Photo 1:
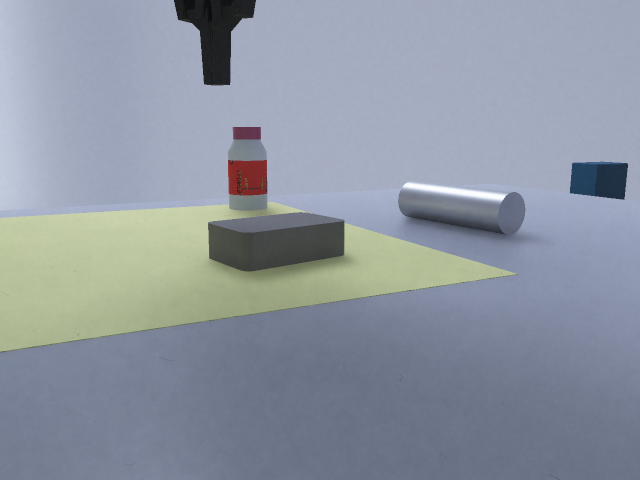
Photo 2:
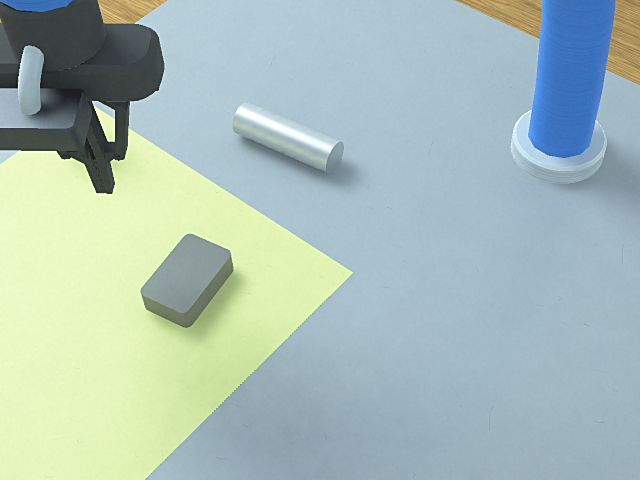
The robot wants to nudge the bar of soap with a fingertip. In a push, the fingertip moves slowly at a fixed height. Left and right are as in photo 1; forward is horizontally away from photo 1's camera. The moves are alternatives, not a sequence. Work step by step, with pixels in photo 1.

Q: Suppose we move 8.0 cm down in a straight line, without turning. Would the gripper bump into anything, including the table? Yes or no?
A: Path of the gripper's tip: (217, 84) to (220, 202)
Height above the table: 10.9 cm to 2.9 cm
Nothing is in the way.
Answer: No

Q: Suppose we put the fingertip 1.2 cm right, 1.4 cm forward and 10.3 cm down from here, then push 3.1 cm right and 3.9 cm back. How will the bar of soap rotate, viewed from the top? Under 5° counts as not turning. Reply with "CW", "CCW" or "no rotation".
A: Center of mass: (277, 238)
Path: (241, 231) to (279, 241)
Looking along the push, its line passes 1.0 cm left of the center of mass.
Pushing on the left turns it clockwise.
Answer: CW
